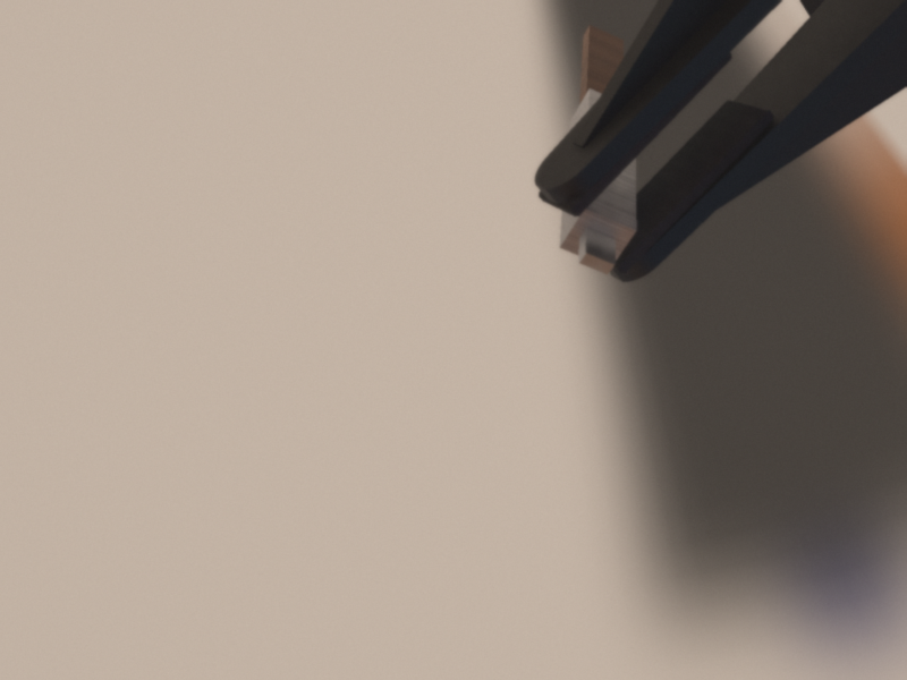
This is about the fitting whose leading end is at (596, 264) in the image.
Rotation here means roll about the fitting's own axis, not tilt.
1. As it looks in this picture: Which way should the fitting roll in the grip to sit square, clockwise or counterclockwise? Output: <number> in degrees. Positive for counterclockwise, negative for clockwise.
-29.1
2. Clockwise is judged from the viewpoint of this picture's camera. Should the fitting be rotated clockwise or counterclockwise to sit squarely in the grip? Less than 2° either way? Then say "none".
Clockwise
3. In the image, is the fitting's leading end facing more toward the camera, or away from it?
Toward
